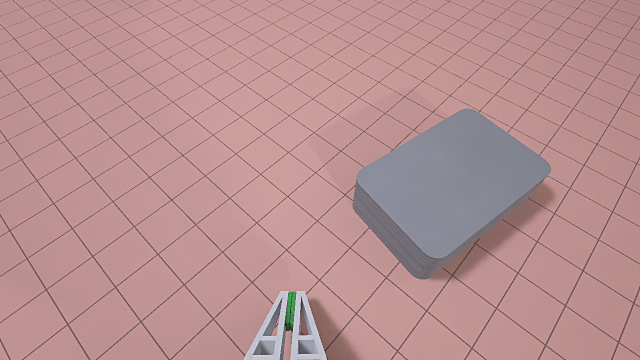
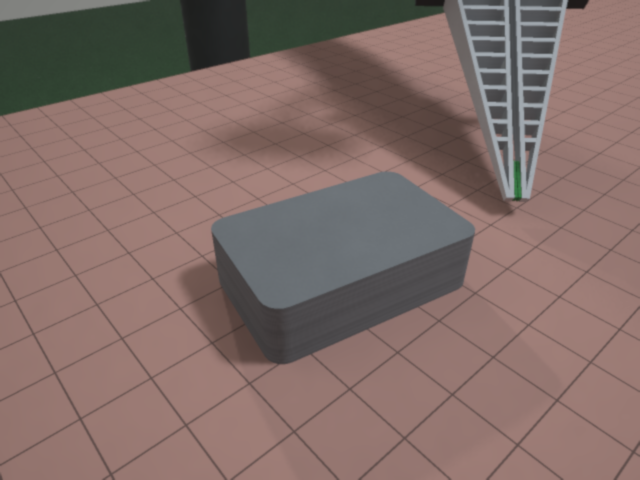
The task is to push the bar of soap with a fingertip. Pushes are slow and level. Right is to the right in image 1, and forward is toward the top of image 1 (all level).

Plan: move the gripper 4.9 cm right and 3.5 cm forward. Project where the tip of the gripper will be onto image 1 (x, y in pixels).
(401, 220)

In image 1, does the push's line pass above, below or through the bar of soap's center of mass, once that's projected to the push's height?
Through it

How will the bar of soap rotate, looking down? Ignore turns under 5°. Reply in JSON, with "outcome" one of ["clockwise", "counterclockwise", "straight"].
{"outcome": "straight"}
